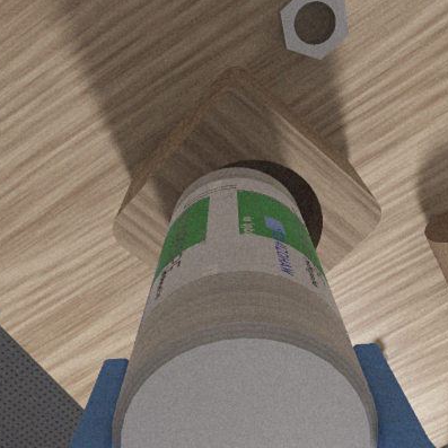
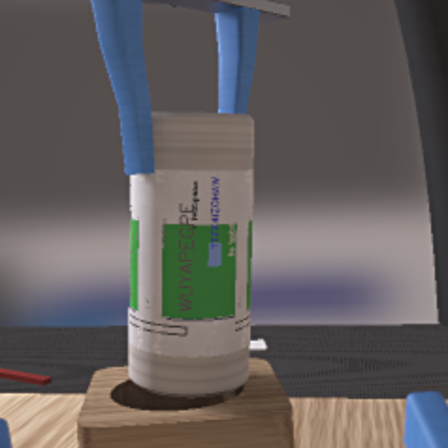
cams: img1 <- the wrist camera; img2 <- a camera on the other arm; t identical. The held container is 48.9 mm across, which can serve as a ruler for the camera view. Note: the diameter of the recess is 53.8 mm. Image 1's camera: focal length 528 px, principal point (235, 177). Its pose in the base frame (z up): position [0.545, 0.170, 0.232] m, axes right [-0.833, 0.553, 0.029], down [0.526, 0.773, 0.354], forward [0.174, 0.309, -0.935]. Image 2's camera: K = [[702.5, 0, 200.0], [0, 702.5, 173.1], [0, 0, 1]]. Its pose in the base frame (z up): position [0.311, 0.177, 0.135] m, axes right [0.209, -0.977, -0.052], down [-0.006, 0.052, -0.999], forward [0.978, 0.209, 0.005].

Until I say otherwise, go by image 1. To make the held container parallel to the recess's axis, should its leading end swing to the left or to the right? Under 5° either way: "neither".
neither

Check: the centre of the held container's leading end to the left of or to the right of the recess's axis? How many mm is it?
Left, 6 mm

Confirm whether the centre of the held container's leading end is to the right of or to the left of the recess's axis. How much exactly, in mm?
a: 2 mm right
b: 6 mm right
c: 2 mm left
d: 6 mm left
d

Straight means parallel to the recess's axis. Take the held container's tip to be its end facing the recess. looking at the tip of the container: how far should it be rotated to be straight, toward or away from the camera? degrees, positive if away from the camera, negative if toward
-5°

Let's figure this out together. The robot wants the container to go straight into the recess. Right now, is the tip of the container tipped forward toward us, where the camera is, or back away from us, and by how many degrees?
Back away from us, 5 degrees.

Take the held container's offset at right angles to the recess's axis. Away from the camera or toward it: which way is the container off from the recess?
toward
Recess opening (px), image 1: (252, 226)
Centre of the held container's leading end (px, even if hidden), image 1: (236, 228)
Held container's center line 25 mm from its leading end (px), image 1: (237, 256)
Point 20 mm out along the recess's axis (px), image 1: (255, 251)
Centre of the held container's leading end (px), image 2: (189, 377)
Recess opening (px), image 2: (177, 388)
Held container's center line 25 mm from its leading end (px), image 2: (189, 316)
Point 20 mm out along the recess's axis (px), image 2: (174, 339)
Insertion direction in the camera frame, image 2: [0.05, 1.00, -0.01]
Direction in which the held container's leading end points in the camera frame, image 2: [-0.02, 1.00, 0.05]
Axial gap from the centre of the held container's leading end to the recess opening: 3 mm
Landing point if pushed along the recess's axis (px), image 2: (189, 385)
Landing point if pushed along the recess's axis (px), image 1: (236, 225)
